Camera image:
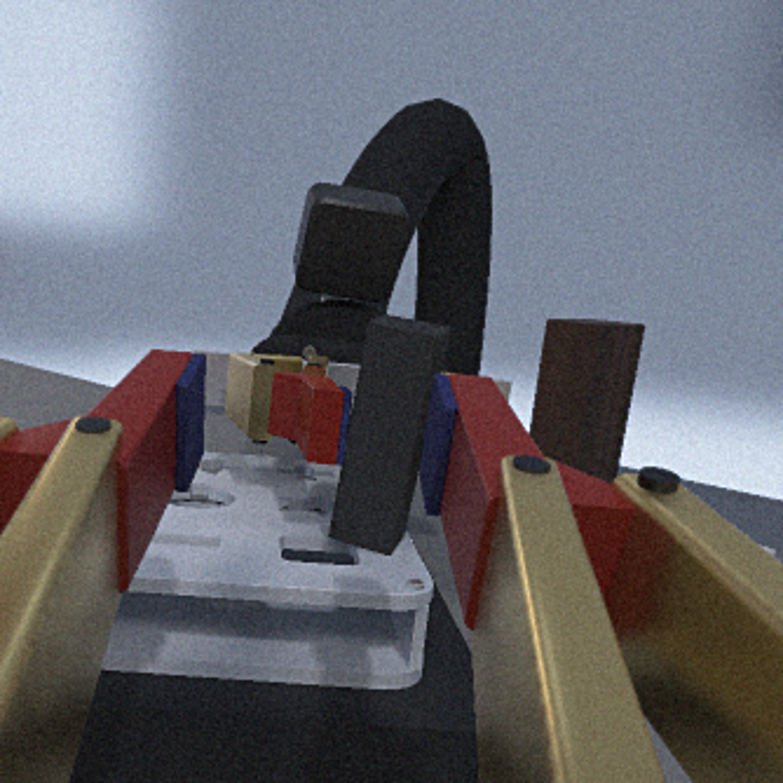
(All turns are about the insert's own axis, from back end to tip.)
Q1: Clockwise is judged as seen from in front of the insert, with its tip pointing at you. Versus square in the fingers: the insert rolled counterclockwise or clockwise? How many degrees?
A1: counterclockwise, 21.8°
